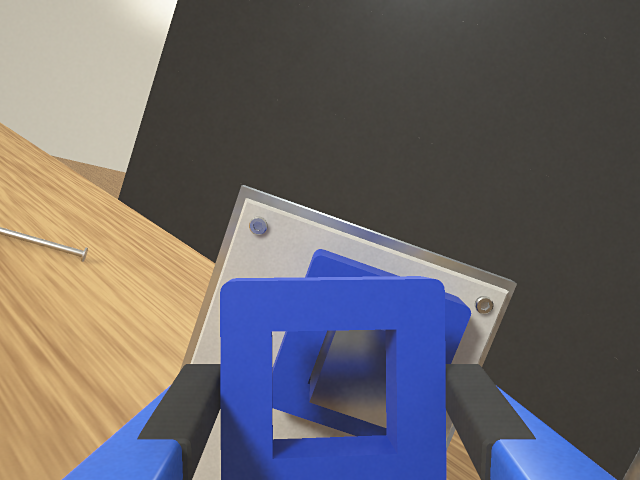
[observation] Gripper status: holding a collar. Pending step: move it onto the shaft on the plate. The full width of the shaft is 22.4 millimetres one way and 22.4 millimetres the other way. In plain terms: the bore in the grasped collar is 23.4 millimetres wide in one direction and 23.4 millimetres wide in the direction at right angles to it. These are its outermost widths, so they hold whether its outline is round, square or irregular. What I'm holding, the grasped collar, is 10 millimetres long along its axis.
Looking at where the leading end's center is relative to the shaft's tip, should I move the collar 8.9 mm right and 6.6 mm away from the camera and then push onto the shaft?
No. Tilt the collar's tail end 6 degrees left and 9 degrees away from the camera, pivoting on its leading end. Roll it 20 degrees clockwise, as seen from its tail end. Then make that move, and slide it straight on.
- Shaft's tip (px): (370, 375)
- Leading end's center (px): (329, 379)
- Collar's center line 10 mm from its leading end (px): (335, 393)
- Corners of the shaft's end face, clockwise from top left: (341, 316), (431, 347), (397, 431), (309, 402)
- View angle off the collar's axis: 15 degrees
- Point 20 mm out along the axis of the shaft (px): (379, 415)
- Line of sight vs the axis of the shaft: 23 degrees
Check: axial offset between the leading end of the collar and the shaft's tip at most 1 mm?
No
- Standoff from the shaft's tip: 14.9 mm
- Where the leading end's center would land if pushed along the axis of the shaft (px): (328, 353)
